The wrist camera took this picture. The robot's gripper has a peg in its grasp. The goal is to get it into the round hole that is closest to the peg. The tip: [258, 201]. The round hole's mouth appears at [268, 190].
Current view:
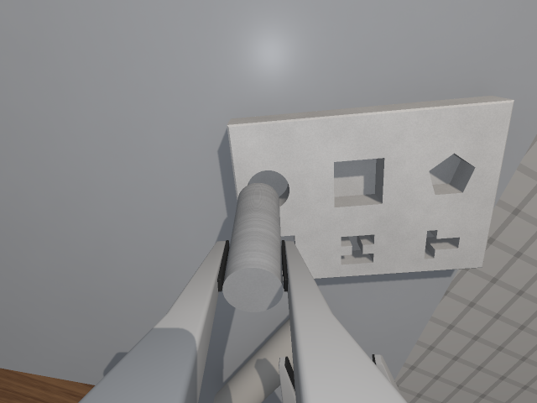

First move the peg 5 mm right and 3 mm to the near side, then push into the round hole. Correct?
No. Swing the peg's rear end 6° to the near side, pivoting on its tip. Then make that move, and push it straight in.
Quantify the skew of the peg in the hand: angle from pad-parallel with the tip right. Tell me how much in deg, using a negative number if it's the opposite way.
1
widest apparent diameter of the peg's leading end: 41 px
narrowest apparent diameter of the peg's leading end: 36 px
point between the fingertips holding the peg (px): [255, 245]
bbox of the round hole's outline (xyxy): [246, 170, 289, 209]
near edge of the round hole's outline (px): [269, 170]
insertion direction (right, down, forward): [0.01, -0.39, 0.92]
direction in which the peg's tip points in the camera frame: [0.01, -0.49, 0.87]
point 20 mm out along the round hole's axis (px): [267, 204]
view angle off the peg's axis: 30°
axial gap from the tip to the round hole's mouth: 10 mm
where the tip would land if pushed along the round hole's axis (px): [259, 194]
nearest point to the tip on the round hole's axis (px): [268, 197]
